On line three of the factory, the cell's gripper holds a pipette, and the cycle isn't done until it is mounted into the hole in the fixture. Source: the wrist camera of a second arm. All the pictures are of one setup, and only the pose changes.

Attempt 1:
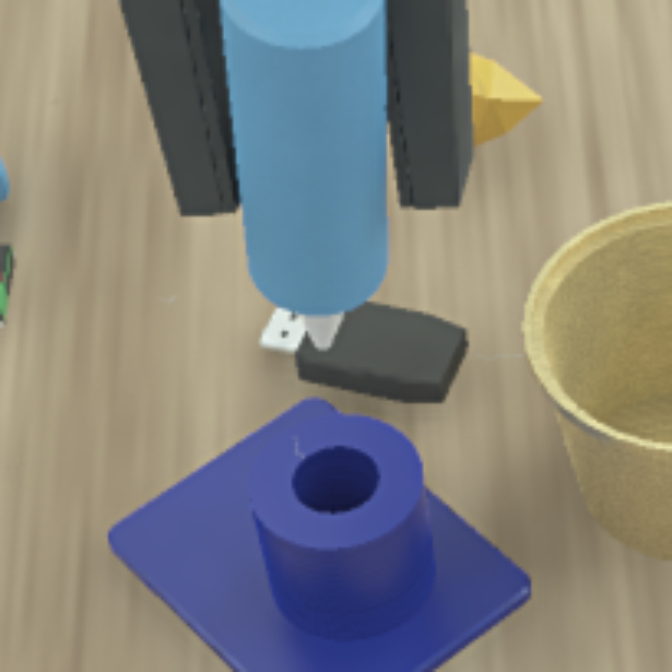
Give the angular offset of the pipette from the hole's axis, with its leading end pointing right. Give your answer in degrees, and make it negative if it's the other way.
-4

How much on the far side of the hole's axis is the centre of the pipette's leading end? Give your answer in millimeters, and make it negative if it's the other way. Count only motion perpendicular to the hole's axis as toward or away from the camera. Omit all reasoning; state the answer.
+5

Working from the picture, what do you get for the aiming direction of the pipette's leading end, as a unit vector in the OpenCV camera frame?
[-0.06, 0.44, 0.89]

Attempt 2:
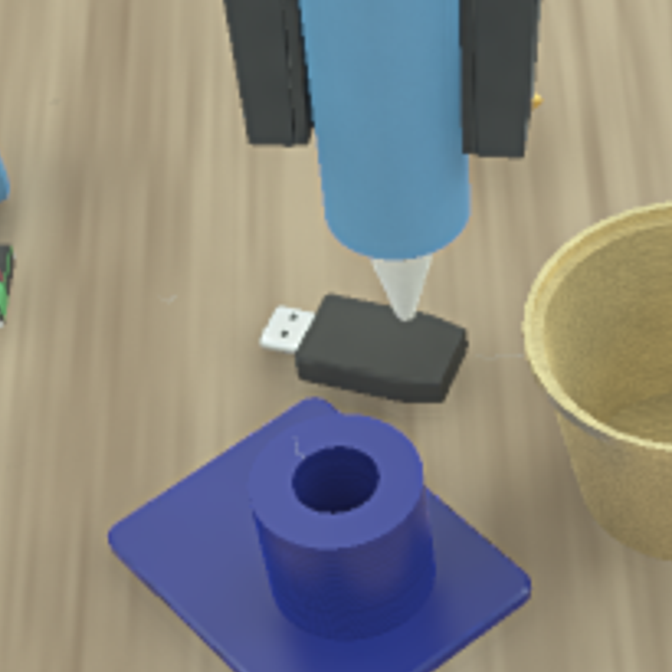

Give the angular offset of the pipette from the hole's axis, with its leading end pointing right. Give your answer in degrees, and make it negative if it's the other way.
-2

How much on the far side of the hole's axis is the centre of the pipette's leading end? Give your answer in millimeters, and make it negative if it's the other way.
-2

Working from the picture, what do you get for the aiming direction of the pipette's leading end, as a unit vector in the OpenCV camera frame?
[0.00, 0.57, 0.82]

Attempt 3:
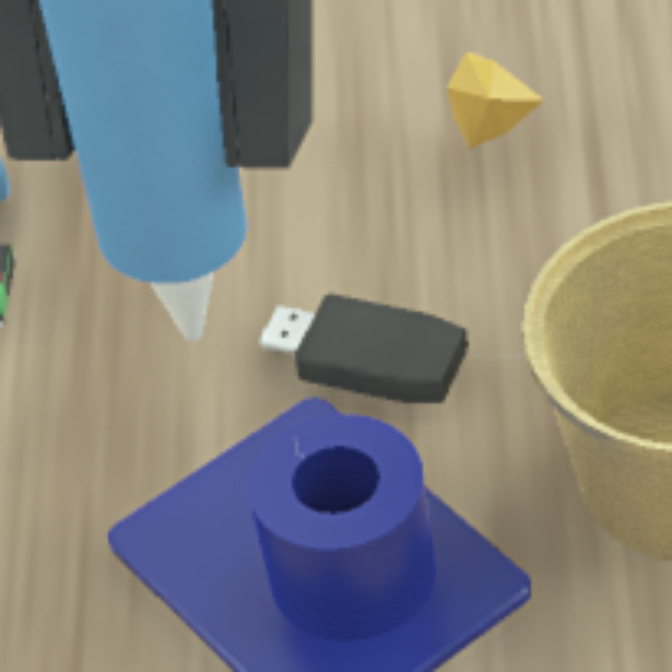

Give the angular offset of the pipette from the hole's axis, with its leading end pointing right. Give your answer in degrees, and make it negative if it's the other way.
-2

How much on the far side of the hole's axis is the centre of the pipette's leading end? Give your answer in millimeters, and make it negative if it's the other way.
-3

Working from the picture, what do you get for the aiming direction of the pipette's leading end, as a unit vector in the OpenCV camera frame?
[0.00, 0.55, 0.83]
